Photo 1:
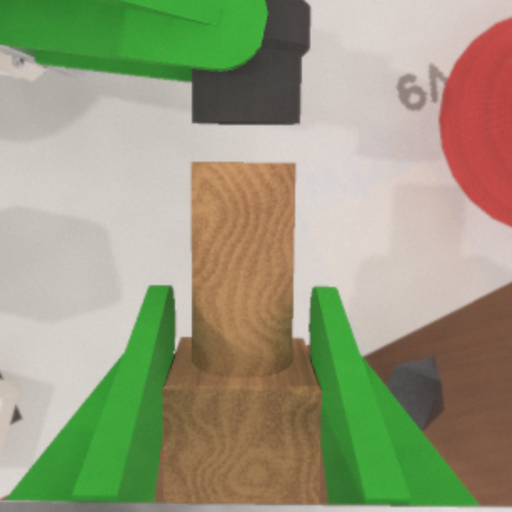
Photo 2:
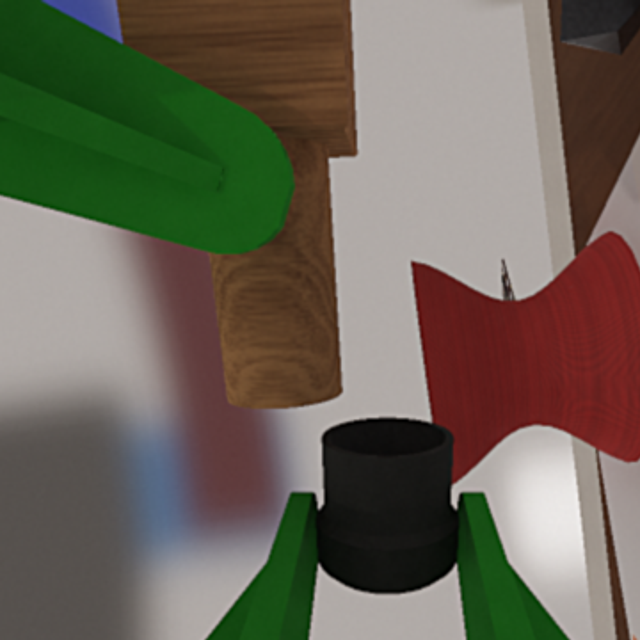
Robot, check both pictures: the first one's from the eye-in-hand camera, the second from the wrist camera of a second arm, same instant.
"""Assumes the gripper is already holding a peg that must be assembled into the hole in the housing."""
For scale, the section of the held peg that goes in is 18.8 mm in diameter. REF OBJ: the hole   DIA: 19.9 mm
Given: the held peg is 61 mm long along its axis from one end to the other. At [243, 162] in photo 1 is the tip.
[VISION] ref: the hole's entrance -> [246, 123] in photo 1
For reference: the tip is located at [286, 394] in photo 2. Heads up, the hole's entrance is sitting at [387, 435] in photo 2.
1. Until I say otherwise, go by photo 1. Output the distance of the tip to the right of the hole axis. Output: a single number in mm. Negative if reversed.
-0.4
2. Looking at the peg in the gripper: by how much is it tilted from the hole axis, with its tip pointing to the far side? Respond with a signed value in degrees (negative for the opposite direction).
1.9
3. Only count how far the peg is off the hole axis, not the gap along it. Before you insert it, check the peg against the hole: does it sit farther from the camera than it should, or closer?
Closer
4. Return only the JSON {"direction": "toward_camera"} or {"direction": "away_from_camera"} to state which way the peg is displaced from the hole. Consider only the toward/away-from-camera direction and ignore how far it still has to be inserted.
{"direction": "toward_camera"}
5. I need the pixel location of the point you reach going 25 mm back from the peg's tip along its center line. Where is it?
[242, 298]
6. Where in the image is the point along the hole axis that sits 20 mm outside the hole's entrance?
[244, 219]
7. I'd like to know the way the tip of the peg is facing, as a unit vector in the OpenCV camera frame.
[0.01, -0.99, -0.12]
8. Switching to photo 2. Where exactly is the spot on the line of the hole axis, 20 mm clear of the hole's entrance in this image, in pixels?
[387, 315]
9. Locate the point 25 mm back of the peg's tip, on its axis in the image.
[271, 232]
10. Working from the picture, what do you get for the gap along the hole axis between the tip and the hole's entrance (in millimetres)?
7.3 mm
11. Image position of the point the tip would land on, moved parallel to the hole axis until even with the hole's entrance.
[288, 436]
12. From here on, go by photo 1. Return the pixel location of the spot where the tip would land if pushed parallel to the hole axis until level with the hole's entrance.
[243, 120]
